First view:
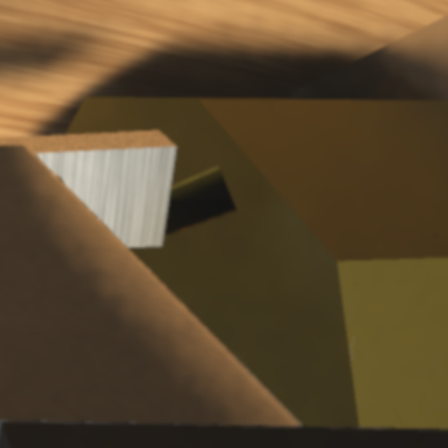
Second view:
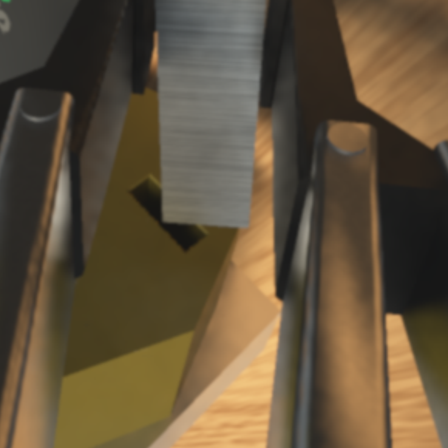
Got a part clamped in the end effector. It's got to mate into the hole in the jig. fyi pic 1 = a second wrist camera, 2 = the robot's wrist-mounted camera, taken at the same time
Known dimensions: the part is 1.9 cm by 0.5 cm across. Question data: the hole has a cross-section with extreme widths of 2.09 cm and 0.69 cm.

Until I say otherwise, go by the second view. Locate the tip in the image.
(206, 216)
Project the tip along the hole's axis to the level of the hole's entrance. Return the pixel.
(199, 245)
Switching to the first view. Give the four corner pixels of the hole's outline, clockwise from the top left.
(144, 200), (217, 168), (234, 209), (156, 236)
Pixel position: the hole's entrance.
(185, 204)
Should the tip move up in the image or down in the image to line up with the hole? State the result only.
Down
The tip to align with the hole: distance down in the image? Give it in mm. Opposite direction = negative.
2.8
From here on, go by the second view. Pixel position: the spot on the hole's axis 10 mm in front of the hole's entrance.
(170, 188)
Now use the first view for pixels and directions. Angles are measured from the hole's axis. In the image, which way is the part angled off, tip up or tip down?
Tip up
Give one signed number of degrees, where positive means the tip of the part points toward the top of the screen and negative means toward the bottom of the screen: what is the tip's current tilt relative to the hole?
2
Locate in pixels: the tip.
(161, 188)
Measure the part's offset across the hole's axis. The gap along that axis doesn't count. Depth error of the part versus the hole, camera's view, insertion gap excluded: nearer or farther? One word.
nearer
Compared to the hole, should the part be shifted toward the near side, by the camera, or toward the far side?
Toward the far side, 11.3 mm.
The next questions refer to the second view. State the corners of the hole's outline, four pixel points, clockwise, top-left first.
(128, 190), (149, 175), (206, 233), (185, 250)
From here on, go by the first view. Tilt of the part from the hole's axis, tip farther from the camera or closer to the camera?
Closer
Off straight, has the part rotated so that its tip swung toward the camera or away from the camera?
Toward the camera
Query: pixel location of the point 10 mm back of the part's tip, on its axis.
(102, 191)
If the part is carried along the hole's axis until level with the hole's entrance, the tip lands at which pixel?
(231, 187)
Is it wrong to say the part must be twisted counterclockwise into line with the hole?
Yes
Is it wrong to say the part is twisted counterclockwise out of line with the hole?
No
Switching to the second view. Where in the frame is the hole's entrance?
(166, 211)
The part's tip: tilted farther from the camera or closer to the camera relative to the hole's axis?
Closer
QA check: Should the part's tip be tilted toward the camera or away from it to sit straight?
The tip should be tilted 6° away from the camera.
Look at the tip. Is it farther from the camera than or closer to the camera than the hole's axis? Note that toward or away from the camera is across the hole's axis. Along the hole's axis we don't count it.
Closer
